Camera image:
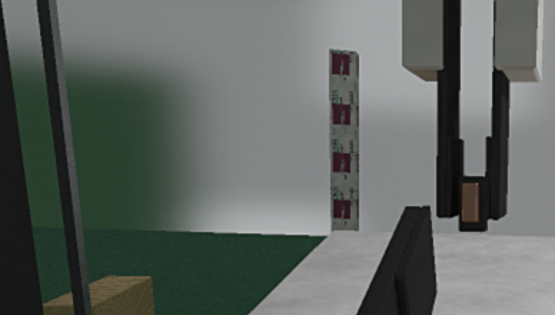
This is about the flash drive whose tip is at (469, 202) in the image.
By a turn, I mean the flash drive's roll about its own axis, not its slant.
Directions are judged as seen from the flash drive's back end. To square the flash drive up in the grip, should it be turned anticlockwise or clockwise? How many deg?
2° anticlockwise
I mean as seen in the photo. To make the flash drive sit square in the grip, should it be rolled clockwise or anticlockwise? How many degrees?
2° clockwise
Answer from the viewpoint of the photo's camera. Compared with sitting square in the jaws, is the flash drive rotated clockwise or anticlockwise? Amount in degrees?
2° anticlockwise
